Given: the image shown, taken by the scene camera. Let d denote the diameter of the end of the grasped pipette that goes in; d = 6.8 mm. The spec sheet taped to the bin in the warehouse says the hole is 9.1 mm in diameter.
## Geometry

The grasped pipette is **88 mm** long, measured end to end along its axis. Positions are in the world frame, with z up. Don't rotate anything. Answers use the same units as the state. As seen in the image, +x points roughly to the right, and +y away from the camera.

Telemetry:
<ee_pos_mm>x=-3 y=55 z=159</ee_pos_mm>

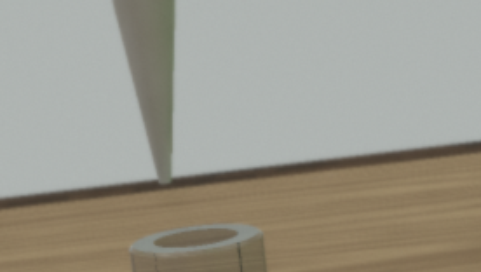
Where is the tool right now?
x=-3 y=55 z=159
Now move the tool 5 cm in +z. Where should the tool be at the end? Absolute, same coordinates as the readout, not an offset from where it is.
x=-3 y=55 z=209
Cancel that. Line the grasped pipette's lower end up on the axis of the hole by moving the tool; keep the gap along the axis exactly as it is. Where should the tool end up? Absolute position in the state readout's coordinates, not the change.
x=0 y=54 z=159
